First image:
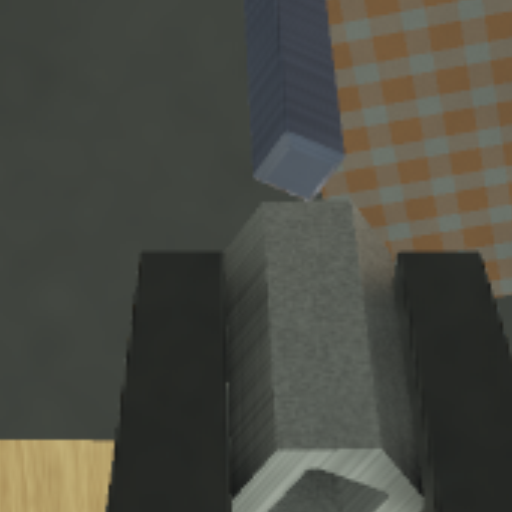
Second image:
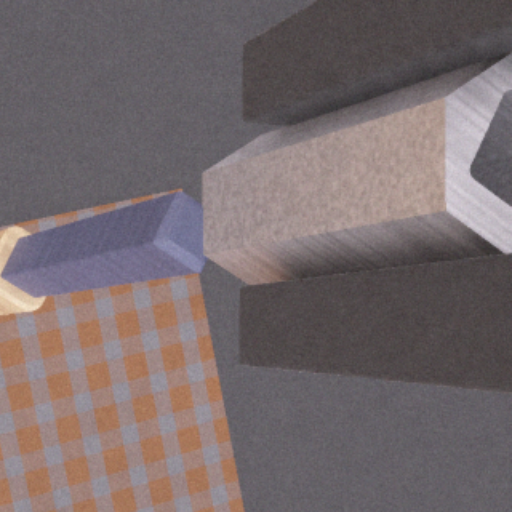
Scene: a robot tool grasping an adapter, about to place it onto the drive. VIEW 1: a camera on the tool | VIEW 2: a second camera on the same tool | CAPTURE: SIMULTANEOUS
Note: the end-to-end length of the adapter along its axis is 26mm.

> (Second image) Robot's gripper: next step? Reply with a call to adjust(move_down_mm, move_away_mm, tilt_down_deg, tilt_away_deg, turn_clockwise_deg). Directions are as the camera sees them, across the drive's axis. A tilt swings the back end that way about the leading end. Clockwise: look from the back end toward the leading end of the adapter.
adjust(0.1, 0.1, 0, 0, 0)
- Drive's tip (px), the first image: [299, 173]
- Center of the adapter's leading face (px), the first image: [305, 253]
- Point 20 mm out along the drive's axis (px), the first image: [313, 338]
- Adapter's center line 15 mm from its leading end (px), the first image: [316, 388]
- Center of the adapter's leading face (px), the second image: [261, 215]
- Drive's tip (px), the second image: [194, 230]
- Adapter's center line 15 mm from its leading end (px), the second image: [391, 186]
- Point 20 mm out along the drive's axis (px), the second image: [341, 198]
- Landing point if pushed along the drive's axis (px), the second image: [194, 230]
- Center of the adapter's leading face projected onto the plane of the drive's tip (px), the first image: [298, 174]
